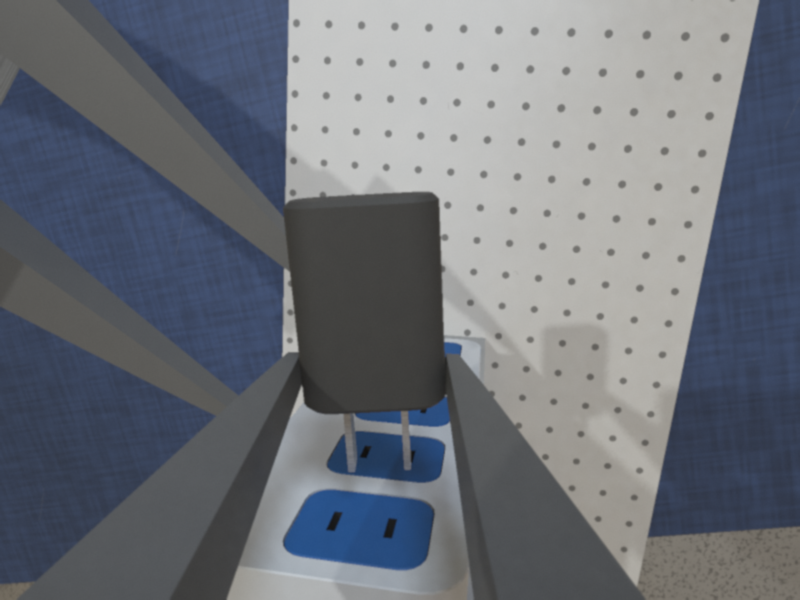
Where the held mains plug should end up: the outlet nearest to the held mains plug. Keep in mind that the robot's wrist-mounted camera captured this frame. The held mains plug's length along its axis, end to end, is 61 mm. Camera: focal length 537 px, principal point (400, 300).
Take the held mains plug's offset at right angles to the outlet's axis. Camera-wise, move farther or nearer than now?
Nearer
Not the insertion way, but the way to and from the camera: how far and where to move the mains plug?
8 mm closer to the camera
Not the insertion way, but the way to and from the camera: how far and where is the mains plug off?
8 mm too far from the camera
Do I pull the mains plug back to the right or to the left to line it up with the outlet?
left
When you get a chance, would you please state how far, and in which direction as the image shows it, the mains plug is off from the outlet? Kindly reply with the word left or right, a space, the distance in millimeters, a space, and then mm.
right 4 mm
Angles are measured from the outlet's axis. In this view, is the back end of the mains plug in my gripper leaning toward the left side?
Yes
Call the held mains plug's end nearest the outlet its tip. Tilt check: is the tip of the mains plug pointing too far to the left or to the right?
right
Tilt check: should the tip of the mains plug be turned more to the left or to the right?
left
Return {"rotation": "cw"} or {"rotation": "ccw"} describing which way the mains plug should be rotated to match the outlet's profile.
{"rotation": "cw"}
